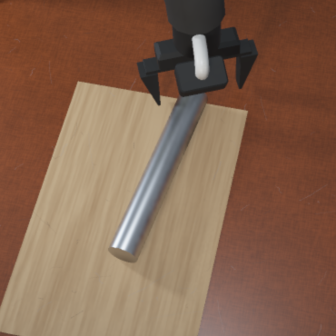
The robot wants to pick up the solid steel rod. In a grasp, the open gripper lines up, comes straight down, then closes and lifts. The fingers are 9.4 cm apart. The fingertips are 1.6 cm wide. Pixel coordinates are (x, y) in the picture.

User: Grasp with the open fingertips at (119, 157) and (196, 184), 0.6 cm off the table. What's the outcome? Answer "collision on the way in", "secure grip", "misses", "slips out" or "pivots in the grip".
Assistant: secure grip
